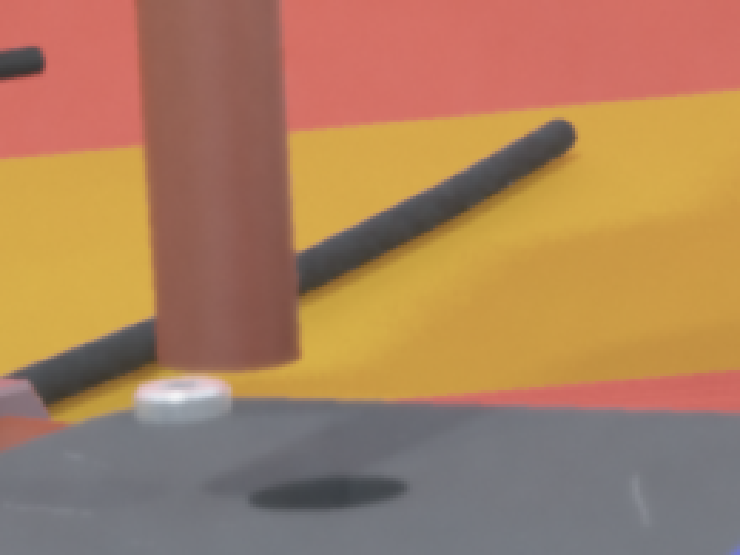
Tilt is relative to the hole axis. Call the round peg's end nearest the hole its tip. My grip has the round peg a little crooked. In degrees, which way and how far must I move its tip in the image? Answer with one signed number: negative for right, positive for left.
-2°
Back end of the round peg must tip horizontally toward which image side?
Left
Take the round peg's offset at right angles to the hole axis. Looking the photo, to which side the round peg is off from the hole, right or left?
Left
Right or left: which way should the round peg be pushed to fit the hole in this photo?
It should be pushed to the right.
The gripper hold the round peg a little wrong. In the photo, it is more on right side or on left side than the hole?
Left side
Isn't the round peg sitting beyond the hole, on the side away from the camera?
Yes
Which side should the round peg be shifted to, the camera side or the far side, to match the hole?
The camera side, 1 mm.
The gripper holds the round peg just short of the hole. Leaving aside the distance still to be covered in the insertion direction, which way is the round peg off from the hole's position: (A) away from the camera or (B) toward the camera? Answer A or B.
A
